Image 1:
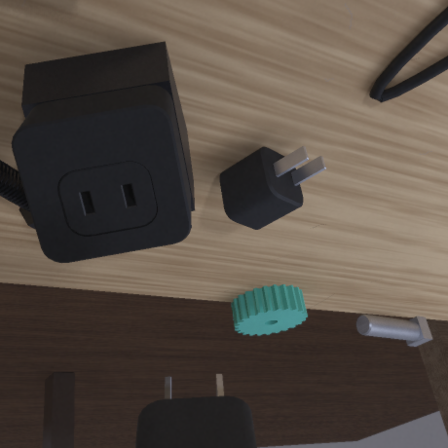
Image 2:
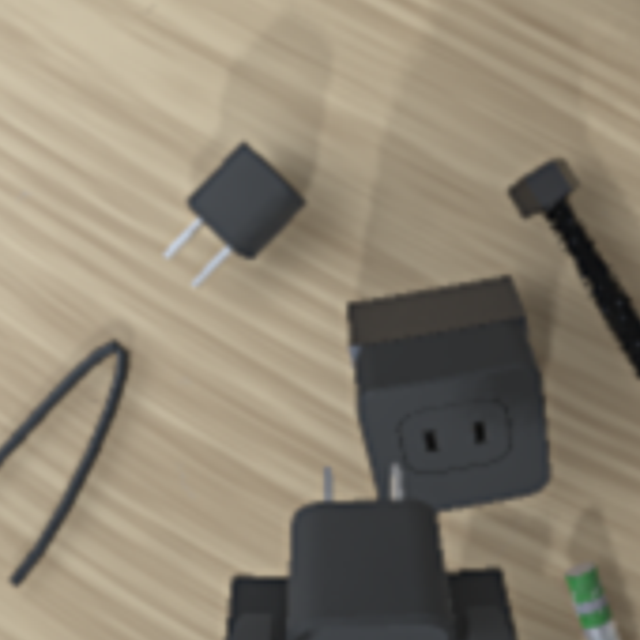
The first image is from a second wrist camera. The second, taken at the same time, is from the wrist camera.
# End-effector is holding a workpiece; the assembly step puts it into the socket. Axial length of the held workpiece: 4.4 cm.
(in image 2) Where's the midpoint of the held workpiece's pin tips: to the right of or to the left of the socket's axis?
left

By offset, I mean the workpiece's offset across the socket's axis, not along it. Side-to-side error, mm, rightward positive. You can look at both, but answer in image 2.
-21.4 mm

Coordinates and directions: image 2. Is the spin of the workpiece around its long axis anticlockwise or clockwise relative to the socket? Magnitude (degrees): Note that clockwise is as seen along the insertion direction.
clockwise, 10°

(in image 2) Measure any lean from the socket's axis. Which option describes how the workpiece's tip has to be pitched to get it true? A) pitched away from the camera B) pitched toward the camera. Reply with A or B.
A

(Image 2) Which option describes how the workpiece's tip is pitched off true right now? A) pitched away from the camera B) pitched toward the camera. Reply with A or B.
B

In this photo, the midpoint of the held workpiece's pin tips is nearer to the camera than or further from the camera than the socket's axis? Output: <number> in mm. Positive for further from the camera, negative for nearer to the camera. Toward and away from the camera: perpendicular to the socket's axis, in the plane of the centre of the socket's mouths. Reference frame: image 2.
-31.9

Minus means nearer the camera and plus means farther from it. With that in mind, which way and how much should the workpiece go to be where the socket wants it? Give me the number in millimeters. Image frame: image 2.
+31.9 mm
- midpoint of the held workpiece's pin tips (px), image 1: (193, 384)
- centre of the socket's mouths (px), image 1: (108, 199)
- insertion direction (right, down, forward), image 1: [-0.08, -0.31, 0.95]
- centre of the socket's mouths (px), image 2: (455, 437)
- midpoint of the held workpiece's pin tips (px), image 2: (361, 476)
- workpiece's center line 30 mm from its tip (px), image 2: (368, 600)
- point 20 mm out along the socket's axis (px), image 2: (466, 491)
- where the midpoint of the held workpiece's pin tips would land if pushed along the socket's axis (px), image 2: (355, 348)
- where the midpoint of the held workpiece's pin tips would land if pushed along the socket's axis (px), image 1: (191, 279)

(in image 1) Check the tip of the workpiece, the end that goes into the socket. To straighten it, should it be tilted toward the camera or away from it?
Toward the camera

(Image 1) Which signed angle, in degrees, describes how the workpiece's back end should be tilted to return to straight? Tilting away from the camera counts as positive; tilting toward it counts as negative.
+2°

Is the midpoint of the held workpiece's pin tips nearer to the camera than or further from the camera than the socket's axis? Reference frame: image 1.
further

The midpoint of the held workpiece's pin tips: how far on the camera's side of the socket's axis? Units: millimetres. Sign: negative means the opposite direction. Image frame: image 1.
-26.5
